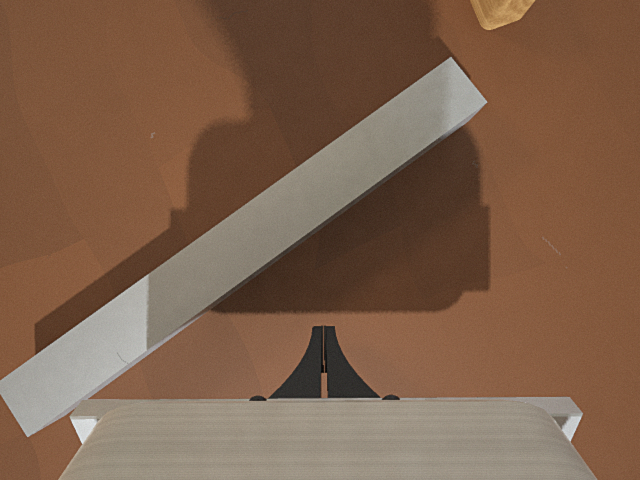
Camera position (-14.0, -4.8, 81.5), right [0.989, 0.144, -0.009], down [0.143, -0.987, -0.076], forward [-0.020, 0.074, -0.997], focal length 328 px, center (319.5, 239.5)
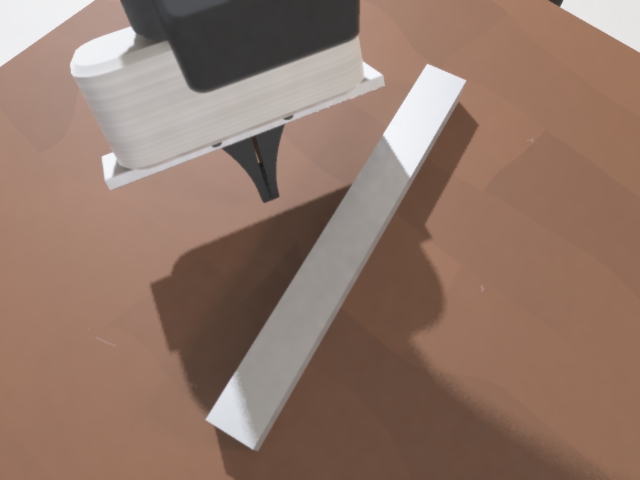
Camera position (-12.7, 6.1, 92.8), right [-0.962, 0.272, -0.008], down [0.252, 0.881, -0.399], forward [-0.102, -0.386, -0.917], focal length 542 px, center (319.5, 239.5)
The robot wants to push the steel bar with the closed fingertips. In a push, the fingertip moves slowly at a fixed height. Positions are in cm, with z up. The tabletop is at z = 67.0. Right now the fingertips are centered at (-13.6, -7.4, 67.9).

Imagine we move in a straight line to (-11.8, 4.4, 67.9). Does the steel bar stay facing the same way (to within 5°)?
No.
